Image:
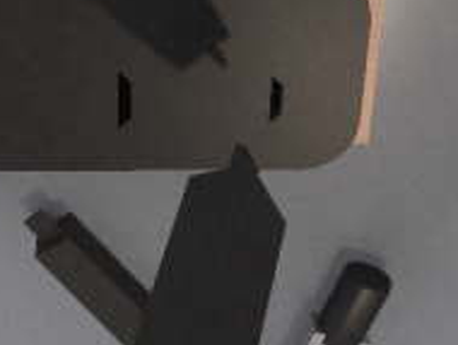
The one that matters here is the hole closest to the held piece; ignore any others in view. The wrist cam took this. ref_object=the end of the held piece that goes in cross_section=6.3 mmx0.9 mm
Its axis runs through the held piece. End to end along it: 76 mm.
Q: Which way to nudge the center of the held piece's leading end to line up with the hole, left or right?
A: Right

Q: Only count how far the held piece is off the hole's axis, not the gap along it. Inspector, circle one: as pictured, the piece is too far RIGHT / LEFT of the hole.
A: Left

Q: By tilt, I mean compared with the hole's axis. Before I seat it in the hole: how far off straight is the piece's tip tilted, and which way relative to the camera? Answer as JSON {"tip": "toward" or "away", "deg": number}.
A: {"tip": "toward", "deg": 4}

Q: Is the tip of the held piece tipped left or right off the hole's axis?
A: Right

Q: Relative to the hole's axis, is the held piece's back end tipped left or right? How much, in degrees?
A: 18° left

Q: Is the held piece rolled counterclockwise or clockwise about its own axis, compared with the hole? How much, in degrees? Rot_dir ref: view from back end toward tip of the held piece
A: 28° counterclockwise

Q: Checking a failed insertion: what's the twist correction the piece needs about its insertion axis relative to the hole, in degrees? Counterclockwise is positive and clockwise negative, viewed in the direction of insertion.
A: -28°
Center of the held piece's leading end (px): (249, 158)
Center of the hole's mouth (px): (276, 100)
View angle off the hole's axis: 37°
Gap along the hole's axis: 12.1 mm
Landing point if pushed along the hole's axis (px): (240, 102)
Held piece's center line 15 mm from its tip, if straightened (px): (262, 239)
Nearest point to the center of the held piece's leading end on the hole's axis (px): (288, 155)
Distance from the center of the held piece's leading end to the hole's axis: 5.2 mm
